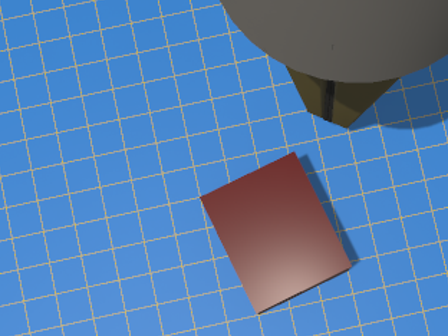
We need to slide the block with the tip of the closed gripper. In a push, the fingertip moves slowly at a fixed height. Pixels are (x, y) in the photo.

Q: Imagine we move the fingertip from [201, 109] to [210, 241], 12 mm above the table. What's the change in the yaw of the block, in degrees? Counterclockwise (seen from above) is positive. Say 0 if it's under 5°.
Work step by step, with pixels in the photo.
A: In the photo, it goes mostly down.
The center of mass is at [276, 235].
The push's line passes left of the center of mass.
Pushing down, left of the center of mass, turns it counterclockwise.
Answer: 38
